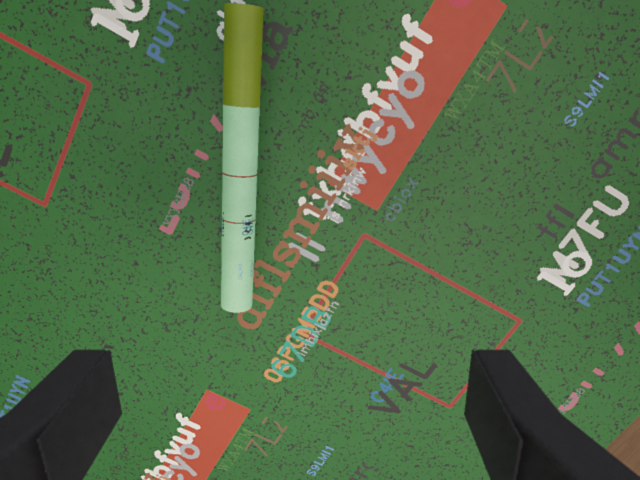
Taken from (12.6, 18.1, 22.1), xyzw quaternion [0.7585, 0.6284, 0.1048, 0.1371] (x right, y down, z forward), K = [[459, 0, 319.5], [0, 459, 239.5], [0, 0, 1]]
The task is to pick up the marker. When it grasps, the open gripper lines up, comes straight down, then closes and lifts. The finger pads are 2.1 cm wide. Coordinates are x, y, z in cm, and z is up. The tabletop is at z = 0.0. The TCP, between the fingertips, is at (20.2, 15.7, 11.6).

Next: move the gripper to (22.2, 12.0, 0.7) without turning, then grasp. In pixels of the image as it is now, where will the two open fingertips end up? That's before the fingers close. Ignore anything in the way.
(152, 291) and (337, 291)

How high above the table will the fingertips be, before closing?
0.7 cm

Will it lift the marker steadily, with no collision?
Yes

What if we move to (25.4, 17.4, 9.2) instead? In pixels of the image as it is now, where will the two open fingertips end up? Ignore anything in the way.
(238, 451) and (507, 452)

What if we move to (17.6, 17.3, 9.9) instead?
(165, 263) and (499, 262)

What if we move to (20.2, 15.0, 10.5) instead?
(112, 361) and (433, 361)

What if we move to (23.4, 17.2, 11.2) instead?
(206, 453) and (524, 454)

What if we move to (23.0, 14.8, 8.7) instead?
(154, 398) and (425, 399)

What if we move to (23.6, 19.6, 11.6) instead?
(283, 458) and (614, 459)

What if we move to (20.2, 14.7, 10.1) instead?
(106, 357) and (420, 357)
